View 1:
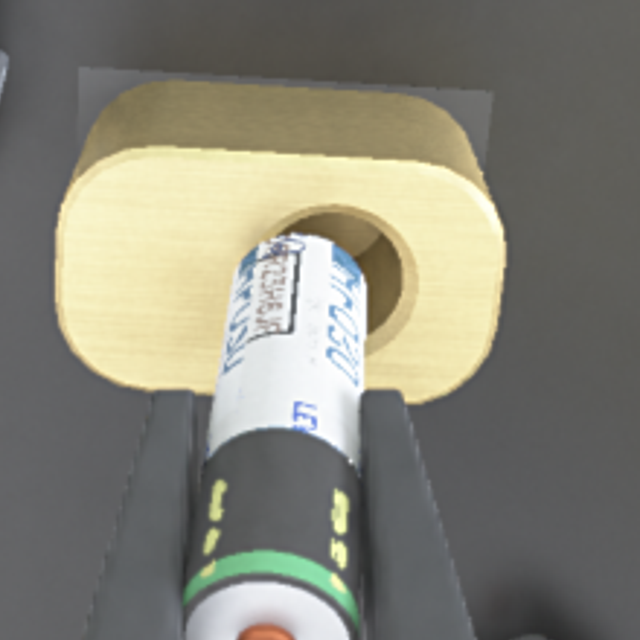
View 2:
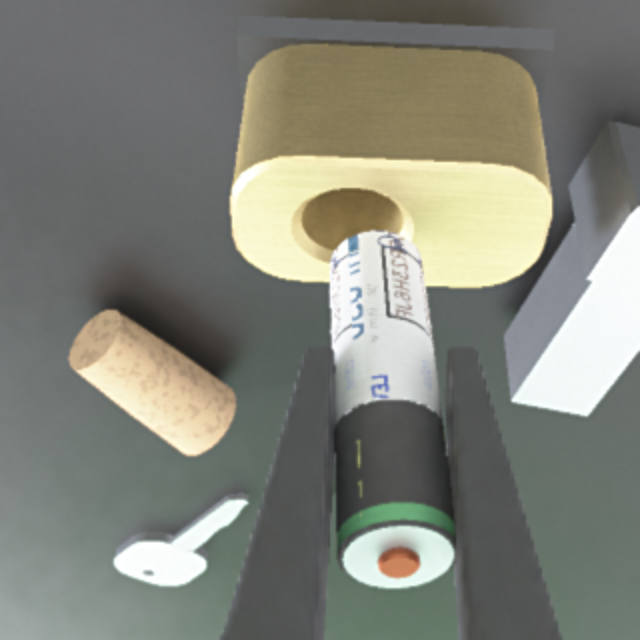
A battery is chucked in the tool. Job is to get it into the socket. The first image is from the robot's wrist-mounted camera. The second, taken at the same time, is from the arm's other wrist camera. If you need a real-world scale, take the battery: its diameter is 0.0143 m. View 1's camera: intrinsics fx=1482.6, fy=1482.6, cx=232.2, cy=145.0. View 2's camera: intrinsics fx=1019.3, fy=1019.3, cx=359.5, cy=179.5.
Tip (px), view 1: (298, 289)
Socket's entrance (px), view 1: (331, 285)
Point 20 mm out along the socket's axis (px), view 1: (338, 369)
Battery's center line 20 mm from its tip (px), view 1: (288, 405)
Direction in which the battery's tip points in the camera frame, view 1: [0.09, -0.47, 0.88]
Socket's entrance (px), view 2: (352, 229)
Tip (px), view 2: (375, 264)
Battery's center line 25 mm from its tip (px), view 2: (385, 390)
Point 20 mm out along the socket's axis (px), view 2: (348, 336)
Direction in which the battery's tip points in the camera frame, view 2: [-0.04, -0.62, 0.78]
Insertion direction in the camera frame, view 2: [0.02, -0.73, 0.68]
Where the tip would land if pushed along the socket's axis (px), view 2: (376, 237)
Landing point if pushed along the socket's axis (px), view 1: (297, 269)
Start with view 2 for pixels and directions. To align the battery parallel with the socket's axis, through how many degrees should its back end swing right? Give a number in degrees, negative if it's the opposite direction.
-3
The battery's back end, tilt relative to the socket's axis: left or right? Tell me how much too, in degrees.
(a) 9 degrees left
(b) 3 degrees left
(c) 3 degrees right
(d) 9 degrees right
c
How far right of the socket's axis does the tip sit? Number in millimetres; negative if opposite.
4
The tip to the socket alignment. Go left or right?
Left
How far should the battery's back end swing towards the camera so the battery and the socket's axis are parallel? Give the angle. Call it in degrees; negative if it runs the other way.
-9
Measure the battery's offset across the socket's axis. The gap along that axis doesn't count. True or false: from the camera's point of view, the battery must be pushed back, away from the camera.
False
